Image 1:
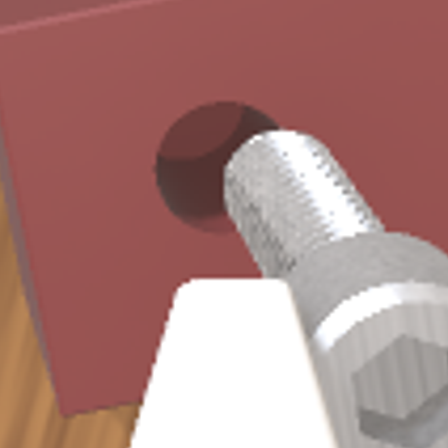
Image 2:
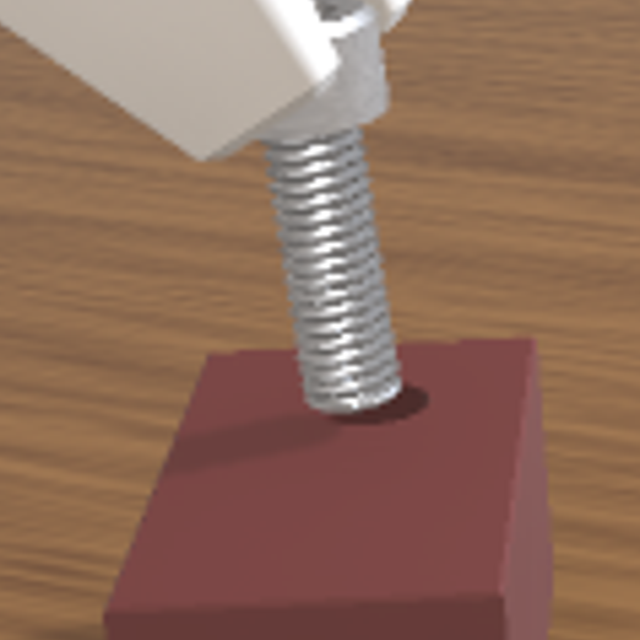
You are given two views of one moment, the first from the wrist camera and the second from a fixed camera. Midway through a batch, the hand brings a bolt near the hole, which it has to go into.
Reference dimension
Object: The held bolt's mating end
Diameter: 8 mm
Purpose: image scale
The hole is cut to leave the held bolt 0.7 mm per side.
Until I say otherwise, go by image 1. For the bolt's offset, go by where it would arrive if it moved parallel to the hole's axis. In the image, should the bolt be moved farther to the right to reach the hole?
No

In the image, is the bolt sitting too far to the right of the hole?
Yes

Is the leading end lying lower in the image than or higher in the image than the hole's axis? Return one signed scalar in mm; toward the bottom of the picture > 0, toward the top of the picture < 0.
0

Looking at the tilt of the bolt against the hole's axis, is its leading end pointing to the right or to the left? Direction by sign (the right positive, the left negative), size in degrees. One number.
-1

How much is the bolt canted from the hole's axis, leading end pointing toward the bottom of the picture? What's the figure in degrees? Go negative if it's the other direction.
-3

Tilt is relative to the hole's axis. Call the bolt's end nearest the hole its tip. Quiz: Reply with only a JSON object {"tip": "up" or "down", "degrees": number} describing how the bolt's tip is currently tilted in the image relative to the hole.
{"tip": "up", "degrees": 3}
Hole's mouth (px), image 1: (223, 168)
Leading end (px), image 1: (279, 182)
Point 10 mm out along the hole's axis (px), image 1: (254, 217)
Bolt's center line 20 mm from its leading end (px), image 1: (358, 308)
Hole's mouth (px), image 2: (372, 403)
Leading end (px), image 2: (353, 395)
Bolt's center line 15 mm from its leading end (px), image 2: (325, 216)
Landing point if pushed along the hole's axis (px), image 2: (355, 418)
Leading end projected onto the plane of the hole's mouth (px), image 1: (272, 172)
